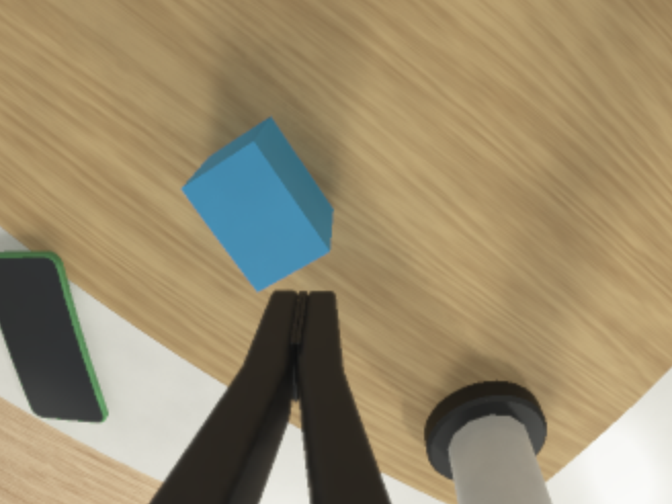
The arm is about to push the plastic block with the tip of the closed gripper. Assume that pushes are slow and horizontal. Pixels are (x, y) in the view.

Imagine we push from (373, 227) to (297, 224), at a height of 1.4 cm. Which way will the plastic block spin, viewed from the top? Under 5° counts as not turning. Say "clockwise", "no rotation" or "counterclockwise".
clockwise
